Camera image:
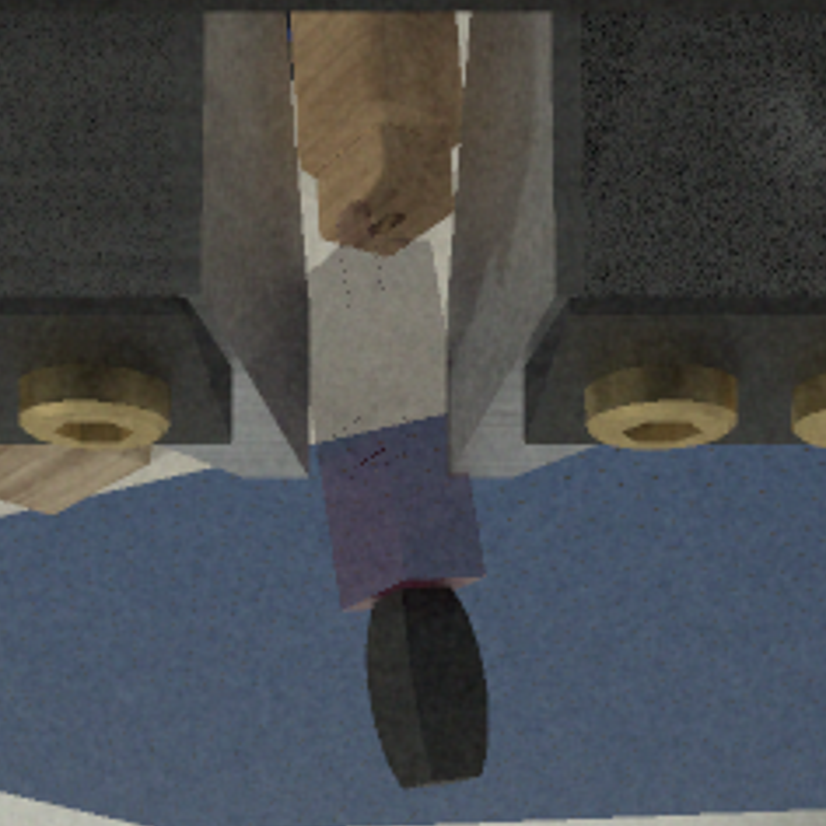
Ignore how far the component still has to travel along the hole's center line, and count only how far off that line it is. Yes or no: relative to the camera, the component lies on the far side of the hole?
No
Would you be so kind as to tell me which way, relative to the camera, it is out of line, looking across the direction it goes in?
Toward the camera
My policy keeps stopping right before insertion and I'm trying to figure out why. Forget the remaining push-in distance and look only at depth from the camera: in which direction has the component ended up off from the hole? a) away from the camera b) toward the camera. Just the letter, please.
b
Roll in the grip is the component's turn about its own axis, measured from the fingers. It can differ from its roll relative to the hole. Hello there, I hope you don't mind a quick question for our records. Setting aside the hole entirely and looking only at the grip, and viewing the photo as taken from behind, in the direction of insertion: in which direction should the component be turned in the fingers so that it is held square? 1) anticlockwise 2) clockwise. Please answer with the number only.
1
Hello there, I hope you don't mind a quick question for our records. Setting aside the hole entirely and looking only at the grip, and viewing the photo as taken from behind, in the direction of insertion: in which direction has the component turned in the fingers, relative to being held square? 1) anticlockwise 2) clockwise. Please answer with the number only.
2
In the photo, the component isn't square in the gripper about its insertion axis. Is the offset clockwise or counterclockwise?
Clockwise
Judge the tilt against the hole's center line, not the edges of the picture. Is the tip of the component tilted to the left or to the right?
The tip is tilted to the left.
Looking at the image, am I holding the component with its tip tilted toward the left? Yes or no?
Yes
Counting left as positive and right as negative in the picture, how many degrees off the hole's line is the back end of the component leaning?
-5.0°
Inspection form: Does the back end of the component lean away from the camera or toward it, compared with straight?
The back end leans 4.5° away from the camera.
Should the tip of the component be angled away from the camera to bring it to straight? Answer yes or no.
yes
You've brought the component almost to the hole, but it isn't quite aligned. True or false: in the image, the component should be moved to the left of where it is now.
False
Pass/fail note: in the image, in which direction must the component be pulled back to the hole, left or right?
Right
